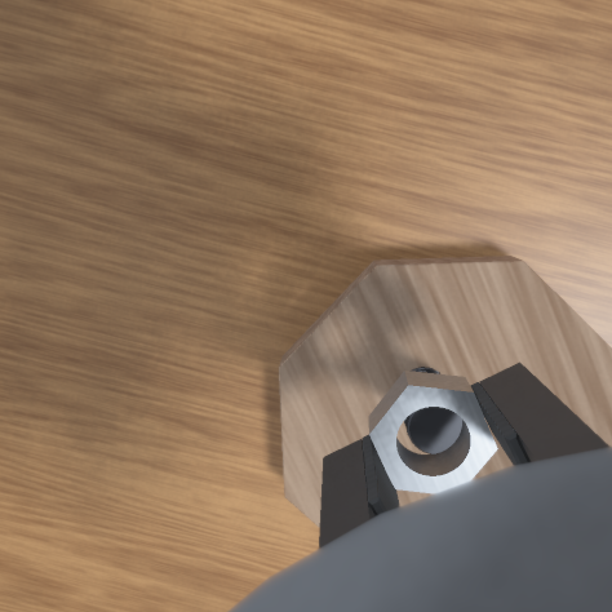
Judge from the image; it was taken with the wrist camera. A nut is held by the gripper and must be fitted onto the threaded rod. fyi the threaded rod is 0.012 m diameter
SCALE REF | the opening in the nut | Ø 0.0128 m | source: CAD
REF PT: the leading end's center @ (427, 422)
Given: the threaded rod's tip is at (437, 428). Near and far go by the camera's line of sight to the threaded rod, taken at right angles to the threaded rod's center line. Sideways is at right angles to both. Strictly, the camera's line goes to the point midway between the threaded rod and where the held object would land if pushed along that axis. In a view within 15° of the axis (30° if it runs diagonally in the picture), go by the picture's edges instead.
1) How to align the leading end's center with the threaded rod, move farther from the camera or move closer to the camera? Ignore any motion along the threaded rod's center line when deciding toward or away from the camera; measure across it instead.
farther

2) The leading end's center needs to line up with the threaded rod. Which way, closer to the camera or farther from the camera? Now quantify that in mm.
farther, 4.3 mm

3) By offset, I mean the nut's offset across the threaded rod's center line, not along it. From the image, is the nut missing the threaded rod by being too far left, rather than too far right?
Yes

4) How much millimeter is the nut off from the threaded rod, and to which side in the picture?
1.3 mm to the left

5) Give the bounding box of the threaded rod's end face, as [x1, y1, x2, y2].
[407, 400, 466, 455]

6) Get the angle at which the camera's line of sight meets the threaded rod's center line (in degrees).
20°

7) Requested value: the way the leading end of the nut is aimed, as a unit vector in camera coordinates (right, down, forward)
[0.07, -0.24, 0.97]

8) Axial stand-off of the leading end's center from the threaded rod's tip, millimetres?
7.3 mm

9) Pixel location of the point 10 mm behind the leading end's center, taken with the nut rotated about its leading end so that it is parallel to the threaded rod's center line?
(434, 440)

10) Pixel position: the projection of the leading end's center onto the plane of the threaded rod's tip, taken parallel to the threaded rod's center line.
(423, 410)
